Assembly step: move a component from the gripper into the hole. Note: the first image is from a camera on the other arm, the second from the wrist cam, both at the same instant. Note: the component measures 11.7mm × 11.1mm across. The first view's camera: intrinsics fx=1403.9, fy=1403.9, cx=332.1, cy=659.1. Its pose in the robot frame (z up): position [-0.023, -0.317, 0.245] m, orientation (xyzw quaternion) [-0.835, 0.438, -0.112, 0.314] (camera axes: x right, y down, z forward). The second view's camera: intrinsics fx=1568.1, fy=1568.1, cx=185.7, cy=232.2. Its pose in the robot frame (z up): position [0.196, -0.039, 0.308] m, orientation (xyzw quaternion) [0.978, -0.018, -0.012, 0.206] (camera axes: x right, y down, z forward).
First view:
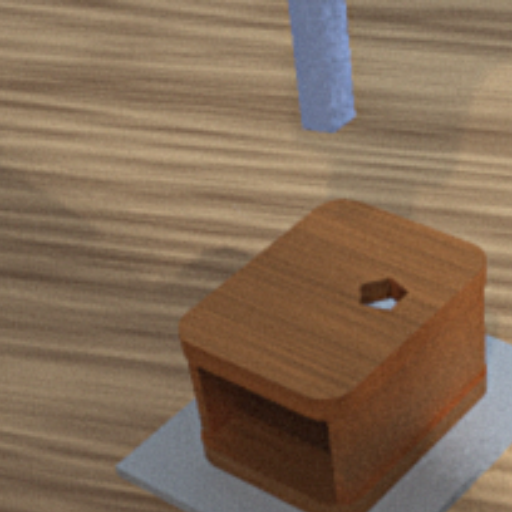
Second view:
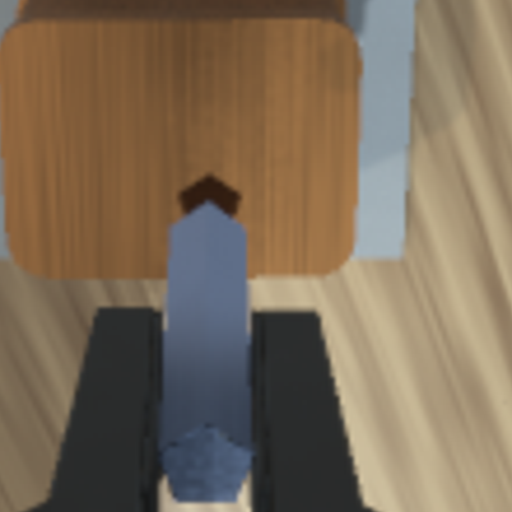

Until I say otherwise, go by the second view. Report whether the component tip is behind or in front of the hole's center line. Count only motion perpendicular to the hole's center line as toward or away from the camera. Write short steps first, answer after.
The second view: tip at (207, 237), hole at (209, 204)
The first view: tip at (326, 119), hole at (381, 293)
Let g be the gap along the axis, d the offset away from the second view's camera, and s the offset to the right in the second view
s ≈ -0.3 mm
In the second view it looks 5.1 mm out along the axis: 0.39 g + 0.92 d = 5.1
In the first view it looks 37.0 mm out along the axis: 0.8 g - 0.39 d + 0.46 s = 37.0
Solving: g = 40.7 mm, d = -11.7 mm
Answer: In front
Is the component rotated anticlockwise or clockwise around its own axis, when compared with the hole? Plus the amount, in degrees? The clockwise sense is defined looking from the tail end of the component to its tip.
Clockwise, 1 degree
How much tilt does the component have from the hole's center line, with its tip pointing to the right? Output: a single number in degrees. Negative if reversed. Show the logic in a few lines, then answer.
Tip at (207, 237)
50 mm back along its center line: (206, 396)
If it were straight, that would be at (206, 396)
The difference has a component of 0.0 px to the right
At about 7.84 px/mm, that's 0.0 / 7.84 = 0.0 mm
Its tail end leans asin(0.0 / 50) = 0° that way
Answer: 0
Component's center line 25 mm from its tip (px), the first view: (315, 4)
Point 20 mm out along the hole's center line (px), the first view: (376, 219)
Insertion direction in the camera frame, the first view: [0.09, 0.62, 0.78]
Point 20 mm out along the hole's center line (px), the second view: (209, 249)
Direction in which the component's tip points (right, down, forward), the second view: [0.02, -0.40, 0.92]
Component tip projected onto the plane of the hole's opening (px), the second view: (208, 145)
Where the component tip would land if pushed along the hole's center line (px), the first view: (342, 277)
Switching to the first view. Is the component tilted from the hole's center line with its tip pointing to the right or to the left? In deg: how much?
0 degrees
